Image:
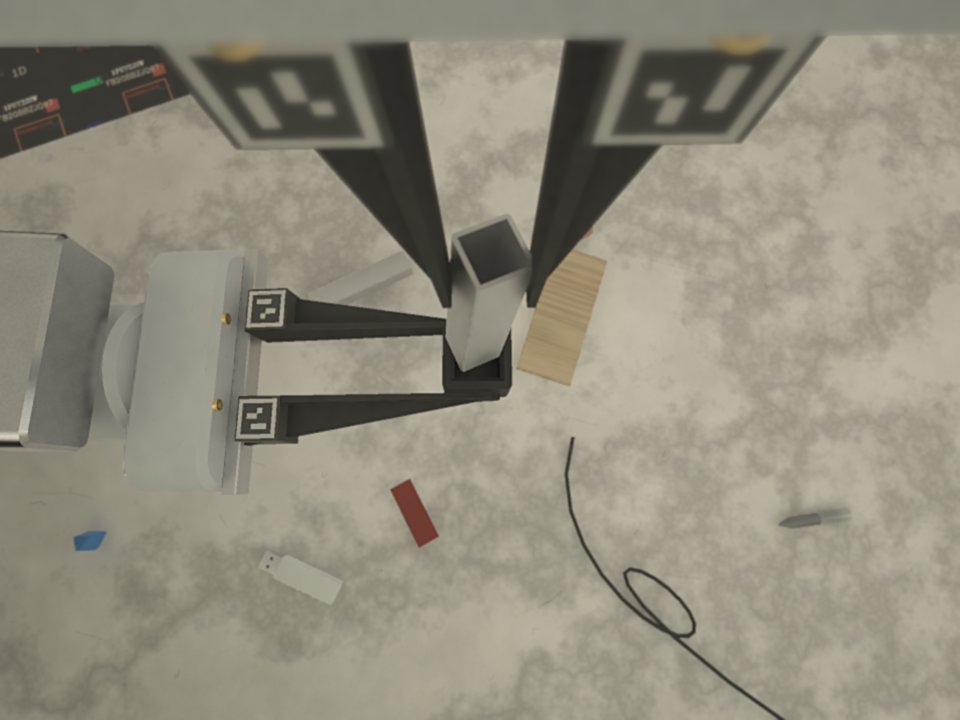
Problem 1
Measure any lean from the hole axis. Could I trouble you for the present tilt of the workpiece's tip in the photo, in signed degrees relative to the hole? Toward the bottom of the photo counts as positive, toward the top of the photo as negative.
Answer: +3°

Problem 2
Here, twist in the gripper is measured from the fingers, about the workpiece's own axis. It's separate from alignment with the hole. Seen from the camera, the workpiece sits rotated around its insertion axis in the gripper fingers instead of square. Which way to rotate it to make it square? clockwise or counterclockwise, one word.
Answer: clockwise

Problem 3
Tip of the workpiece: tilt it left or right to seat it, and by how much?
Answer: Right by 3°

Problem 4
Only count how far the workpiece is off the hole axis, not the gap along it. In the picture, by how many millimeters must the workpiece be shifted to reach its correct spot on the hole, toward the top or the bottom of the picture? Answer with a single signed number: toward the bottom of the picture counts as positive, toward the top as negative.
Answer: +1.1 mm

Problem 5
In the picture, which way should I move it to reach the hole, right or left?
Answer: right

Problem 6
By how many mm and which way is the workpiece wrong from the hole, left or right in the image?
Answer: 1.8 mm left

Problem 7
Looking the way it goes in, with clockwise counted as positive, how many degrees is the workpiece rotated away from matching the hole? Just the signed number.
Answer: -25

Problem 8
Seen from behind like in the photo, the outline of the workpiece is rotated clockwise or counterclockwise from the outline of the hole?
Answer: counterclockwise

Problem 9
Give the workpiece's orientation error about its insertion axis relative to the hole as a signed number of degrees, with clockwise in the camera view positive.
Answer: -25°
